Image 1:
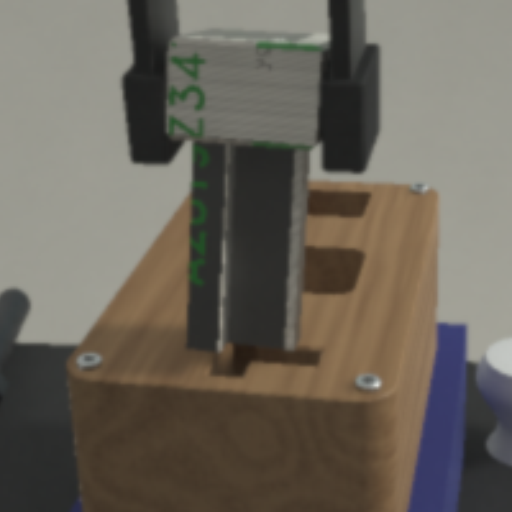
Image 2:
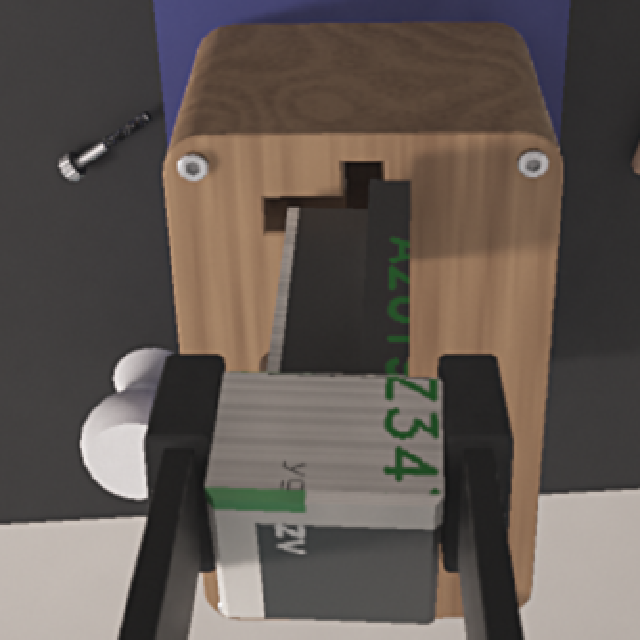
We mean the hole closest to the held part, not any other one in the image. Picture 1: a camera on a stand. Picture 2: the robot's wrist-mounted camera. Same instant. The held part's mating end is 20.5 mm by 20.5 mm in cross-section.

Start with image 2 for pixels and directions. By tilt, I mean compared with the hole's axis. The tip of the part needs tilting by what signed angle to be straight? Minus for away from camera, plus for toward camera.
-10°

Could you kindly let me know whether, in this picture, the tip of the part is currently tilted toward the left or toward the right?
The tip is tilted toward the right.

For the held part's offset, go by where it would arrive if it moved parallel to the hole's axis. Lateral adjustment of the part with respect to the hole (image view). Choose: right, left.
Left

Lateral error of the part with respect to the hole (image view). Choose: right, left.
Right

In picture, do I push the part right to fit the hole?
No
